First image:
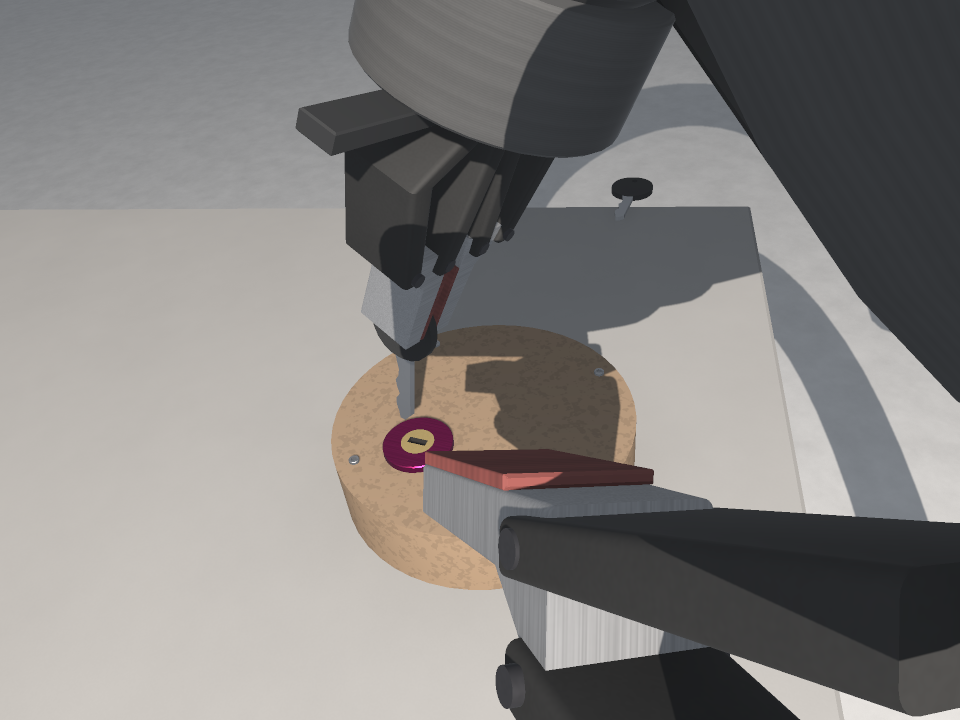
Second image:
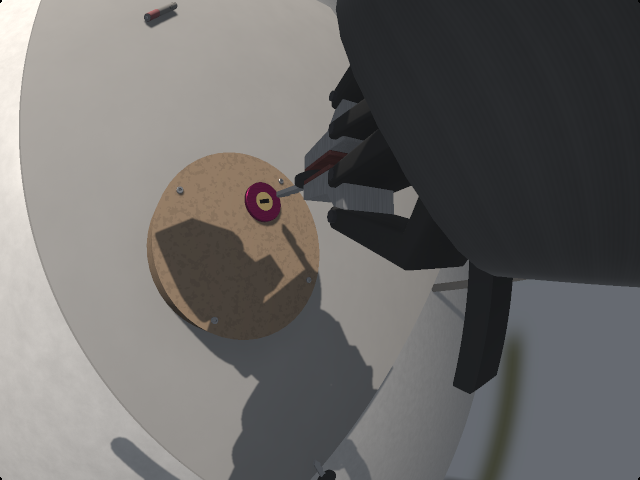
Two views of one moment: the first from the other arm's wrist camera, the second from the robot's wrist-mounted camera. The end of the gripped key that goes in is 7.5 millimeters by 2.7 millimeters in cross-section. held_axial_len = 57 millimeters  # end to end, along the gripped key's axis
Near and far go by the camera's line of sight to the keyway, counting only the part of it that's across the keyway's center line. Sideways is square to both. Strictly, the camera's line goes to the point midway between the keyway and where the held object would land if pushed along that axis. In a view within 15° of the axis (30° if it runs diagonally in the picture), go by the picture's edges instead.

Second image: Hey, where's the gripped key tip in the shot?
(278, 195)

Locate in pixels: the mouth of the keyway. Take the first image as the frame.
(417, 441)

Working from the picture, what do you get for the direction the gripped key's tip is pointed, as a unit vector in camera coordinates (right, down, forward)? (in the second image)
[-0.66, 0.04, 0.75]

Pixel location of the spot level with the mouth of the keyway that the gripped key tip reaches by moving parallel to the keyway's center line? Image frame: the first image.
(410, 439)

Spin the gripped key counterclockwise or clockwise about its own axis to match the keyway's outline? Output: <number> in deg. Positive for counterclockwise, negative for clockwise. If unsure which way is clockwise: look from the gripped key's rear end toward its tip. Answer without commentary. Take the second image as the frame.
13

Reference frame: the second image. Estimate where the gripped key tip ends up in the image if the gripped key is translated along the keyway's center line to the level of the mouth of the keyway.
(268, 201)

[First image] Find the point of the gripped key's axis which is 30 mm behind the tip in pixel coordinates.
(404, 353)

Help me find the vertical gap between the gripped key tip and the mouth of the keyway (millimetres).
12 mm

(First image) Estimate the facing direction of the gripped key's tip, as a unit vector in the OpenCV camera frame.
[-0.05, 0.82, 0.57]

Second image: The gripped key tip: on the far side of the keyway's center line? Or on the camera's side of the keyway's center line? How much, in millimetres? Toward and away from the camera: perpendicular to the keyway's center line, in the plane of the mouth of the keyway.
Far side, 3 mm

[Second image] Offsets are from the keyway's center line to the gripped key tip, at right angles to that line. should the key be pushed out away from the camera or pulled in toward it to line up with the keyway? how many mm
pulled in toward the camera, 3 mm

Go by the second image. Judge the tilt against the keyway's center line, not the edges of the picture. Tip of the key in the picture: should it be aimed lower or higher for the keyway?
lower

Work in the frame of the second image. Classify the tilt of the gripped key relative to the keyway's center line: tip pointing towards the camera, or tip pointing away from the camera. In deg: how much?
Away, 8°

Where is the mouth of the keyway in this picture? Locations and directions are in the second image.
(264, 201)

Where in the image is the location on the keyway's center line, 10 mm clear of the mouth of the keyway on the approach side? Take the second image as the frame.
(272, 196)

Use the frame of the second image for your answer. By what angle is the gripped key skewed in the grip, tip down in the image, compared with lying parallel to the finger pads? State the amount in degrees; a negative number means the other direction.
2

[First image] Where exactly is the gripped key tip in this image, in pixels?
(405, 416)
